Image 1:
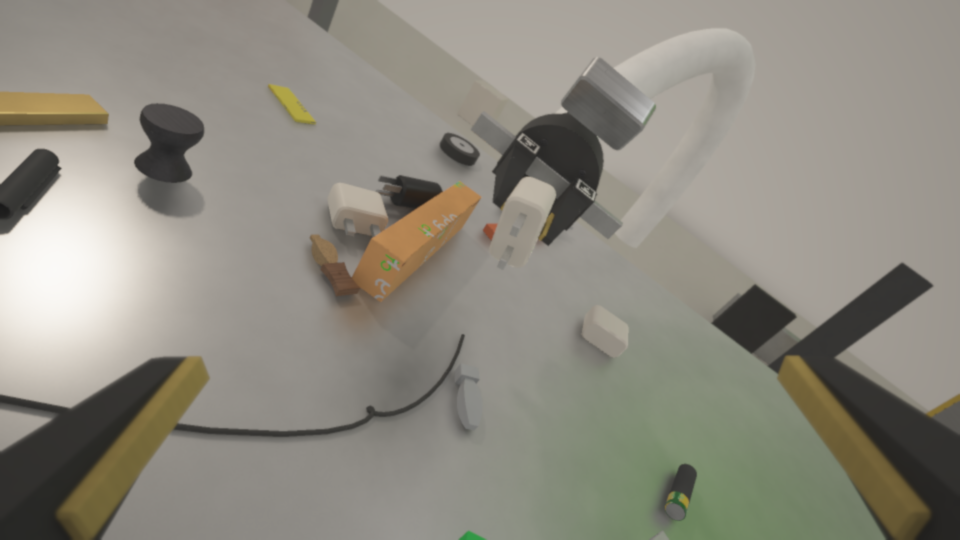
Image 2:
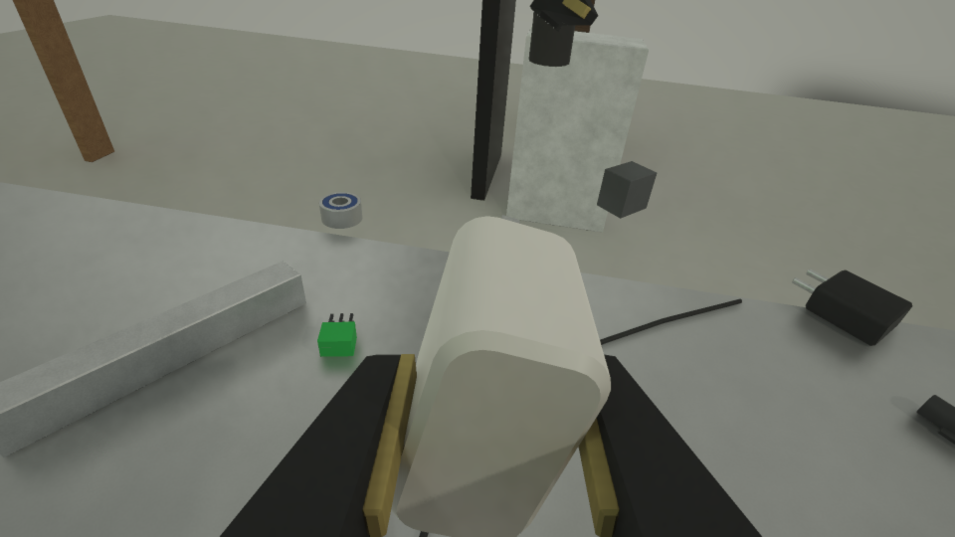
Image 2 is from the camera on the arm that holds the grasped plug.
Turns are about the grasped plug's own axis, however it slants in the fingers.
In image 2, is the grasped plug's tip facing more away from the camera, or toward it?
away

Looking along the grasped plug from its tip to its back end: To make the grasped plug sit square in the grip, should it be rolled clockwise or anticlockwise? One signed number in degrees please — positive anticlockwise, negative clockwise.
-17.2

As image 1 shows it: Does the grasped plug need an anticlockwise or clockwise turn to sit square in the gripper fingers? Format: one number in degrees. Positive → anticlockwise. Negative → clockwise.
-17.2
